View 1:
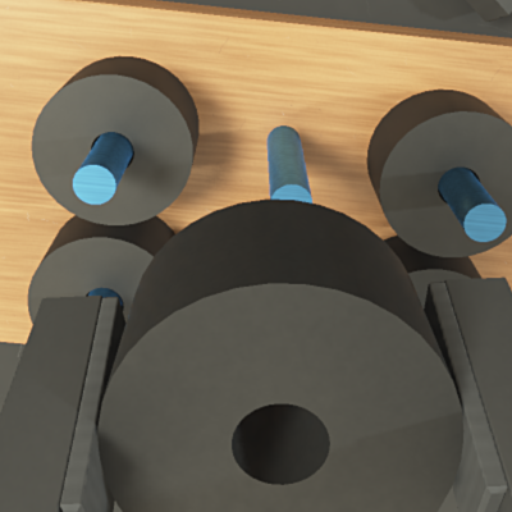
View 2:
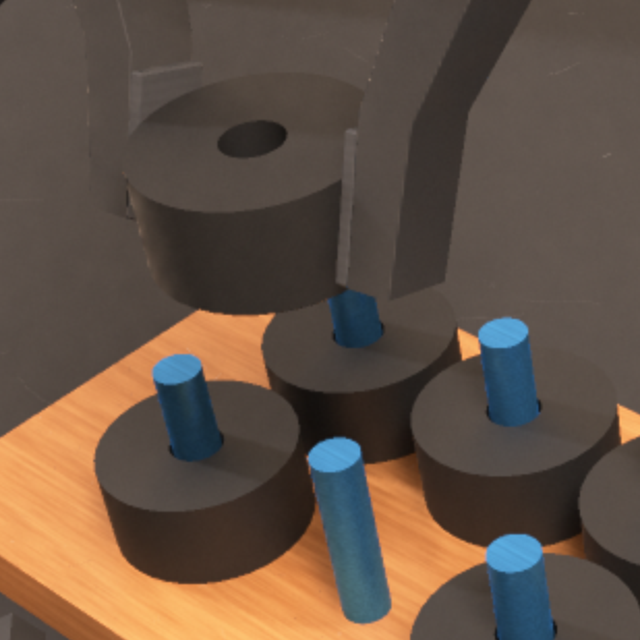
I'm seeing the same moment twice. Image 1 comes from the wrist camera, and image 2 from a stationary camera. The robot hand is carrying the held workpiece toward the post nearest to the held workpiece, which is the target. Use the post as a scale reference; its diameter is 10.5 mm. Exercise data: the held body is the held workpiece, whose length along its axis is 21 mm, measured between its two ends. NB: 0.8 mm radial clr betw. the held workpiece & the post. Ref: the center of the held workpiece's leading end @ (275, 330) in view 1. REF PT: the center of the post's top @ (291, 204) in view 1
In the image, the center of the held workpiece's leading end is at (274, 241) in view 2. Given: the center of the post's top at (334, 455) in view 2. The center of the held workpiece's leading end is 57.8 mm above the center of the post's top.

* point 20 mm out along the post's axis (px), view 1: (297, 247)
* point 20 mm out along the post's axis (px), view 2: (317, 374)
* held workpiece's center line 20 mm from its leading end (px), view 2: (253, 144)
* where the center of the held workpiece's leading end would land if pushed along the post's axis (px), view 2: (329, 489)
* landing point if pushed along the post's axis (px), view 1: (267, 172)

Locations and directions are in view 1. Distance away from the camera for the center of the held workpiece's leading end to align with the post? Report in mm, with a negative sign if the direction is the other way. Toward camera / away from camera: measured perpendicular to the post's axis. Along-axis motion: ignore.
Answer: 9.1

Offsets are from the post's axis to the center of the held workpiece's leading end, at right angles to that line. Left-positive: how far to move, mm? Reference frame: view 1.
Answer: -5.3 mm

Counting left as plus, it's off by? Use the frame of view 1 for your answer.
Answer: 5.3 mm
